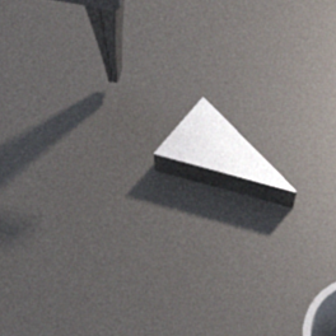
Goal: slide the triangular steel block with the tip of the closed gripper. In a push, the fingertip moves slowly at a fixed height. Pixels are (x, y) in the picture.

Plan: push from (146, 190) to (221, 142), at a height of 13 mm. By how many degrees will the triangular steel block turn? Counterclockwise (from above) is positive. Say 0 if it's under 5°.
-36
